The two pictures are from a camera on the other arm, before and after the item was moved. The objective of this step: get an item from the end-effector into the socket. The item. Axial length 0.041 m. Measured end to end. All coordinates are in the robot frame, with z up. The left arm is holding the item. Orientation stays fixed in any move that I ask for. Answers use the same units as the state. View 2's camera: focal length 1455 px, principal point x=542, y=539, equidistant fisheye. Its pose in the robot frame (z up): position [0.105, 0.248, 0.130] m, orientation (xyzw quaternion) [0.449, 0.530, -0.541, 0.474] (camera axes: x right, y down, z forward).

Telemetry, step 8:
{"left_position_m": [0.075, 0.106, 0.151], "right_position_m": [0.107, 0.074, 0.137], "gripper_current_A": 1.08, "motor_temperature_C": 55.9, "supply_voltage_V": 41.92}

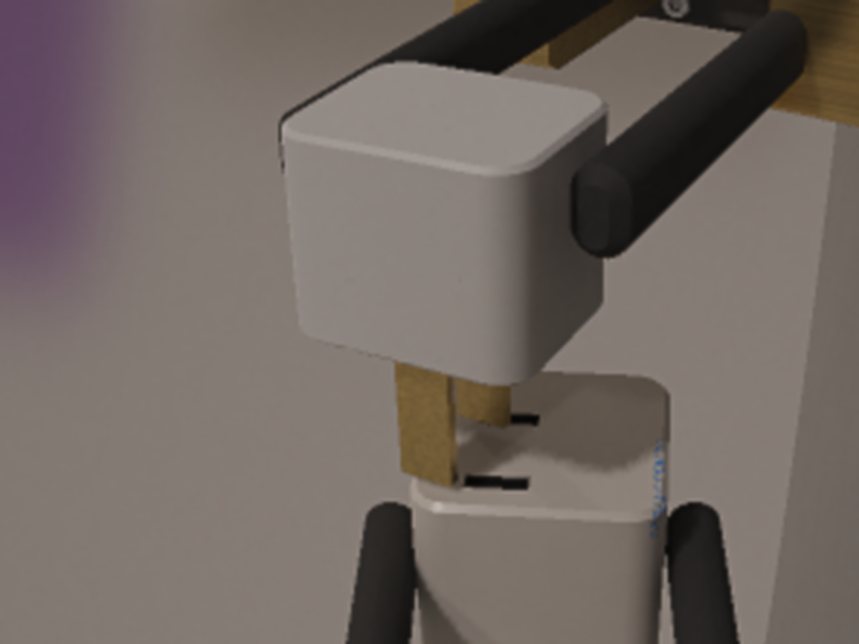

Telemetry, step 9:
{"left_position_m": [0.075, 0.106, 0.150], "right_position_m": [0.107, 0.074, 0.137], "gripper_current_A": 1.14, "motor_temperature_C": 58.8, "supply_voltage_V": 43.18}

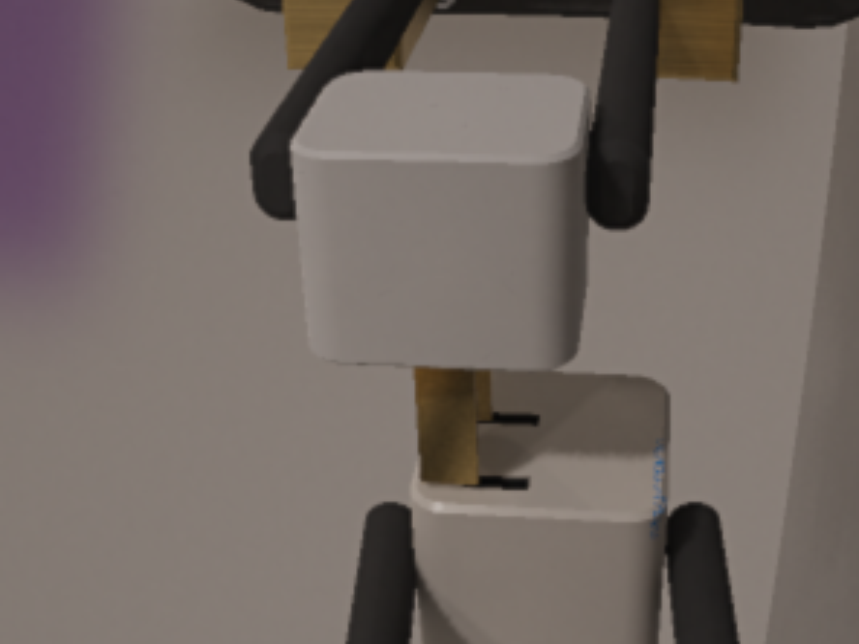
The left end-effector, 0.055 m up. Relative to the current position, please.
[0.000, 0.000, 0.055]

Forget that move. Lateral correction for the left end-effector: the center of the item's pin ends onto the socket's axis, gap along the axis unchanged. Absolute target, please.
[0.074, 0.105, 0.145]

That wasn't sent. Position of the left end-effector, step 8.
[0.075, 0.106, 0.151]
